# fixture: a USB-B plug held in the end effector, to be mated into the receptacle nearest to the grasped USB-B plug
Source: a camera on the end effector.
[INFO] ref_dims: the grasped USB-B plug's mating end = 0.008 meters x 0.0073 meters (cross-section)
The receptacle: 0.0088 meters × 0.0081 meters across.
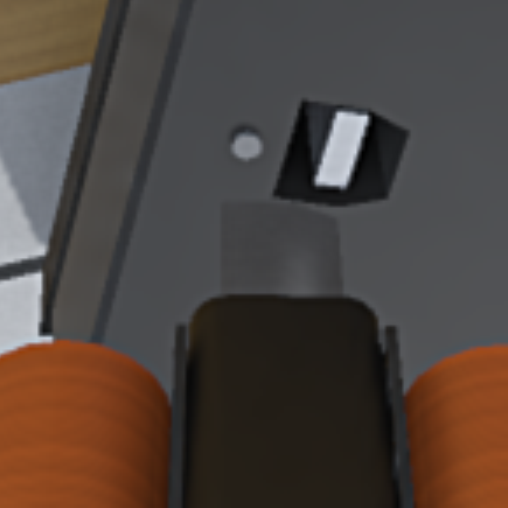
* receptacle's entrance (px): x=342, y=157
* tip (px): x=278, y=253
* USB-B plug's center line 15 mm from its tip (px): x=283, y=419
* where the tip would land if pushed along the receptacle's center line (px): x=267, y=132
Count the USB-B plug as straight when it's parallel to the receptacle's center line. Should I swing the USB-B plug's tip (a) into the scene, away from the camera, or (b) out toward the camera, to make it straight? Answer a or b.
b
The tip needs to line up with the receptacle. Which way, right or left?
right
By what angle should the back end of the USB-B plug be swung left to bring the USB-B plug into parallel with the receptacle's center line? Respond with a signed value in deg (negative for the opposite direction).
-2
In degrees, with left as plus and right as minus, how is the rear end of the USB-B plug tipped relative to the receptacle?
+2°
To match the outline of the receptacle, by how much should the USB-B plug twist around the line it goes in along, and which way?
Clockwise, 12°.
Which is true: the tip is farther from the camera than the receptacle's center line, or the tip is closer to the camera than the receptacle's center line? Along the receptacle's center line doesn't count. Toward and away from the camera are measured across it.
closer
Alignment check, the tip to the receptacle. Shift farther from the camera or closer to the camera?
farther
